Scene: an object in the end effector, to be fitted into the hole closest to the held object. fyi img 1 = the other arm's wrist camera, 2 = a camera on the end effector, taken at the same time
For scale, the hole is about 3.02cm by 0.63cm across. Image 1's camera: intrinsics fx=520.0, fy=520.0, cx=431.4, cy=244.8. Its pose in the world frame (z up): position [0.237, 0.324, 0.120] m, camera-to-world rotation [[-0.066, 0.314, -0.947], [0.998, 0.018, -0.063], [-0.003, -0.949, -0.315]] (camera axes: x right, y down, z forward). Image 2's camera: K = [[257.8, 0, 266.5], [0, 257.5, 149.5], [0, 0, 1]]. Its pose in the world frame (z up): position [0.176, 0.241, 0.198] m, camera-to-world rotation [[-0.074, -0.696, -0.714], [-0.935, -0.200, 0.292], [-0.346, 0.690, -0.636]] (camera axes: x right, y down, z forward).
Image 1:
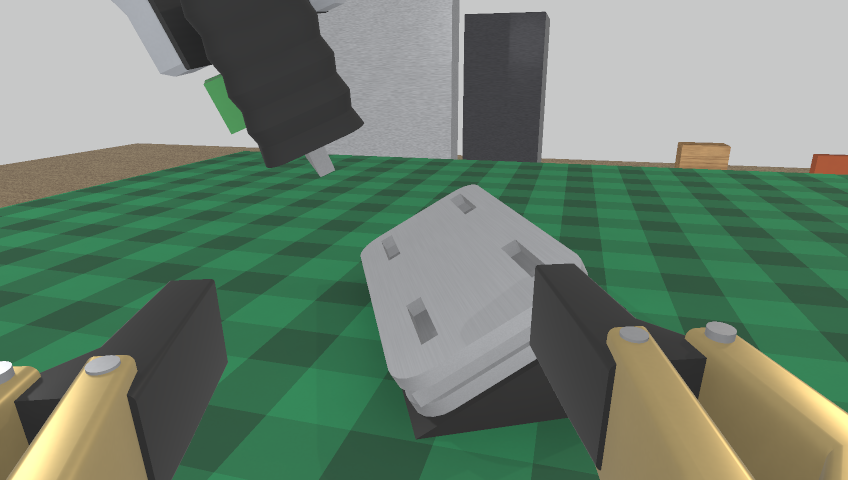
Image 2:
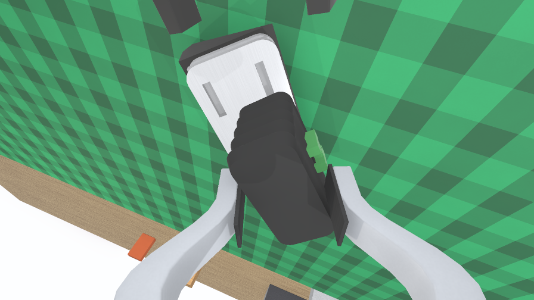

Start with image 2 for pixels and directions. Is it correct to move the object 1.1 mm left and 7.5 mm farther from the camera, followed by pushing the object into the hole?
Not yet. That move goes the wrong way. Tilt the object's back end 8° right and 6° farther from the camera, pivoting on its tip. Roll it 7° clockwise, as seen from its back end. Move the object 1.1 mm left and 7.5 mm closer to the camera. Then guide it straight in.
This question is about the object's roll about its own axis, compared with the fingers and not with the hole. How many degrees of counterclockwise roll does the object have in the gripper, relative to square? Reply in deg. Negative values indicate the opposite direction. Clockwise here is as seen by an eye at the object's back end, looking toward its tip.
+25
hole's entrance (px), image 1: (421, 319)
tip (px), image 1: (319, 164)
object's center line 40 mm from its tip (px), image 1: (257, 36)
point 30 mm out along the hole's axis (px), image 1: (376, 250)
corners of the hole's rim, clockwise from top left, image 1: (406, 305), (420, 296), (438, 334), (421, 344)
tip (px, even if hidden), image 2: (283, 133)
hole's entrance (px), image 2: (265, 81)
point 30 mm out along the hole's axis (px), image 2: (270, 98)
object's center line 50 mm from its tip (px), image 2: (285, 194)
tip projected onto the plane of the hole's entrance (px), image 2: (269, 89)
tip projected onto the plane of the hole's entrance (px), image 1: (415, 310)
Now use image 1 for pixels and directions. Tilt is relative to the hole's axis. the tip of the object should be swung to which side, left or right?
right
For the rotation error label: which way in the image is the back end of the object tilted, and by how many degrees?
Right, 7°
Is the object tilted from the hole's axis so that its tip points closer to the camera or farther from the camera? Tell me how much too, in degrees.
farther, 7°
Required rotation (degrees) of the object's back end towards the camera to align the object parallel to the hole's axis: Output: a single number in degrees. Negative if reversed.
-7
